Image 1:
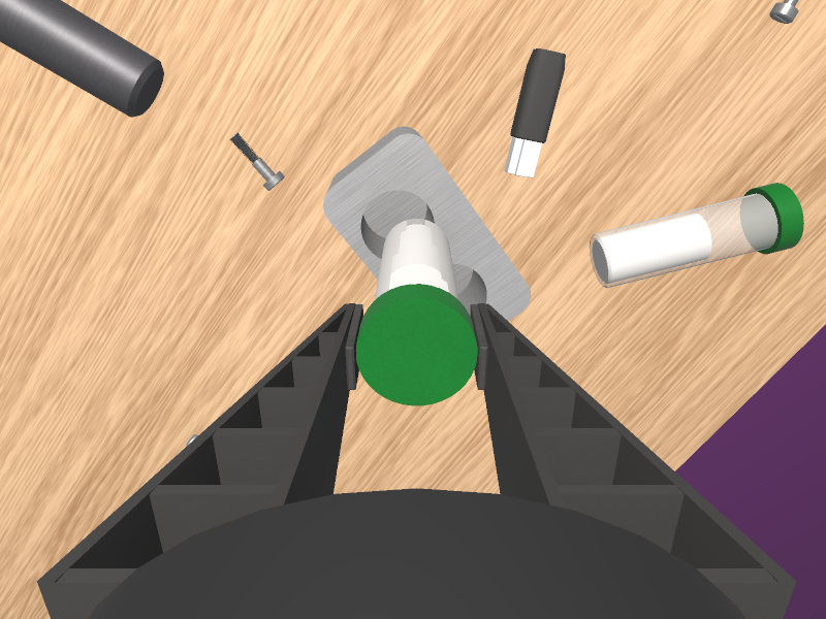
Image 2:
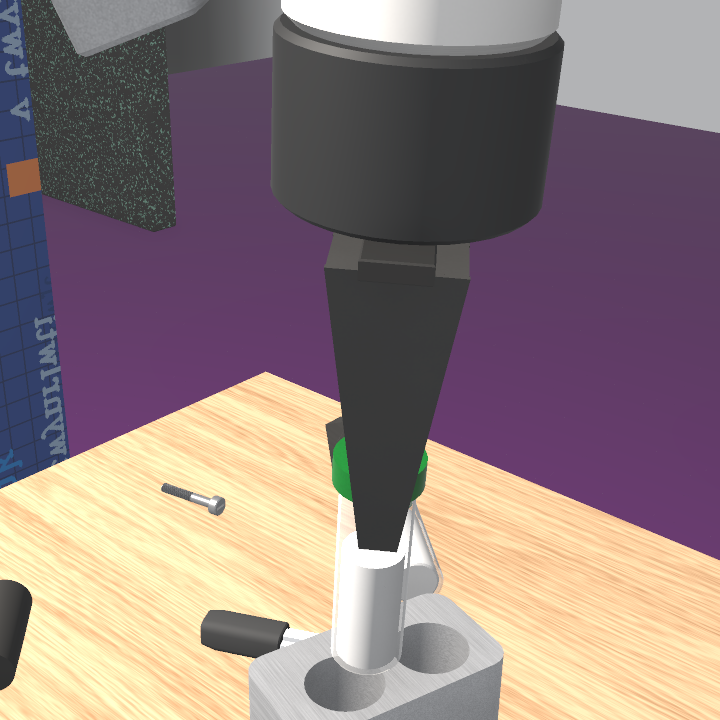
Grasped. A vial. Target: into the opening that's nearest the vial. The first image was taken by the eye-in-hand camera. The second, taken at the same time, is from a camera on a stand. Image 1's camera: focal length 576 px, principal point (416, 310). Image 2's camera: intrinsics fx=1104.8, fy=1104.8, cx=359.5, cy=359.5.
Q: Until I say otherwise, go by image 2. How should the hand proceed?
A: Tilt the vial's tail end 2.1° left and 4.0° to the far side, pivoting on its tip. Shift the vial 7.3 mm left and 6.2 mm to the near side. Then guide it straight in.
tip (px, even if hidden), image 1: (416, 250)
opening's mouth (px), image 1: (397, 227)
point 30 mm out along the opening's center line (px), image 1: (401, 247)
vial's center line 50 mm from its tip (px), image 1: (416, 301)
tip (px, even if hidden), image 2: (366, 651)
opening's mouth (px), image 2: (344, 682)
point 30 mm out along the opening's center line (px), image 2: (345, 613)
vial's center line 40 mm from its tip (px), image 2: (372, 562)
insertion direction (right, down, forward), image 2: [-0.02, 0.91, 0.42]
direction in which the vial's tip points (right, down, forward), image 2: [-0.05, 0.87, 0.48]
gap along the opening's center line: 9.0 mm
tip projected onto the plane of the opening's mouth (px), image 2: (365, 671)
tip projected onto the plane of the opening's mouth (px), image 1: (415, 244)
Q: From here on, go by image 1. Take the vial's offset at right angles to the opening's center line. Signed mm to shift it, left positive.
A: 6.7 mm
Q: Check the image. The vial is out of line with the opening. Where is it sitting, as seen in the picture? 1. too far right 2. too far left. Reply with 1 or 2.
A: 1
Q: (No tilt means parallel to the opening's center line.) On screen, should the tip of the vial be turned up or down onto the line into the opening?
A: down
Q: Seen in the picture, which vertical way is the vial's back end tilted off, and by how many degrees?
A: Down, 2.4°
